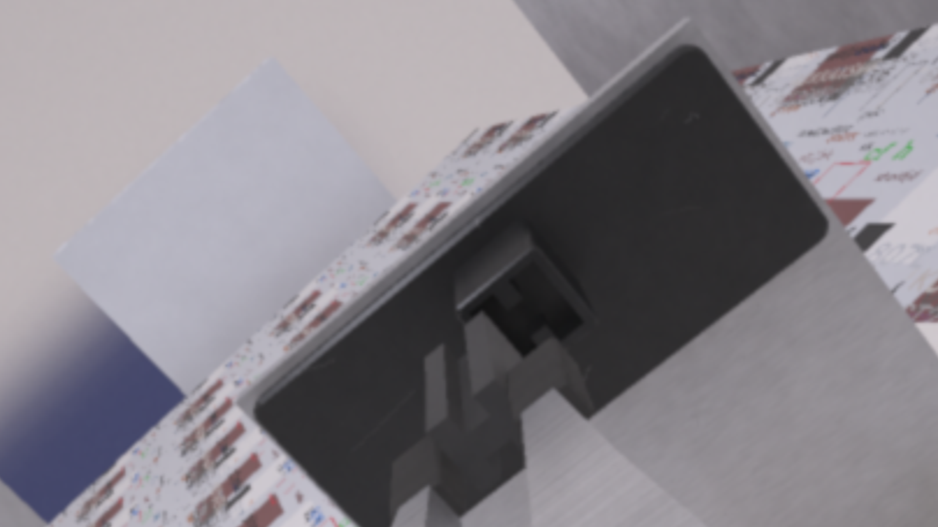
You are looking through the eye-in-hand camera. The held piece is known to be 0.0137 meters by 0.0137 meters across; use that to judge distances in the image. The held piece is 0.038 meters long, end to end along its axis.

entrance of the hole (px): [526, 317]
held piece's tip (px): [477, 361]
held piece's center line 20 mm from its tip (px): [482, 398]
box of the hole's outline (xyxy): [473, 262, 579, 371]
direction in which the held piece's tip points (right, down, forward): [0.00, -0.37, 0.93]
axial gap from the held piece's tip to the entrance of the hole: 0.2 mm
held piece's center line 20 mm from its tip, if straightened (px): [482, 398]
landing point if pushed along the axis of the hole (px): [477, 361]
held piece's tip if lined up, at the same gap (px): [526, 318]

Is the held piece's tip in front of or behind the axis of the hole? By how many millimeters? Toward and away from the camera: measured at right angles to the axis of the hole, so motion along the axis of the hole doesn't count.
6.2 mm behind

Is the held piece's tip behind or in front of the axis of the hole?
behind

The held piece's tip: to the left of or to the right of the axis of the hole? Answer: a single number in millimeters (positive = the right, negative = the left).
-10.5

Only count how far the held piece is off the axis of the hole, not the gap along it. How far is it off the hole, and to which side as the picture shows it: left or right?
10.5 mm to the left

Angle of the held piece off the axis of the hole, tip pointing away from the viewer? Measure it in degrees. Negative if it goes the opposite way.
0
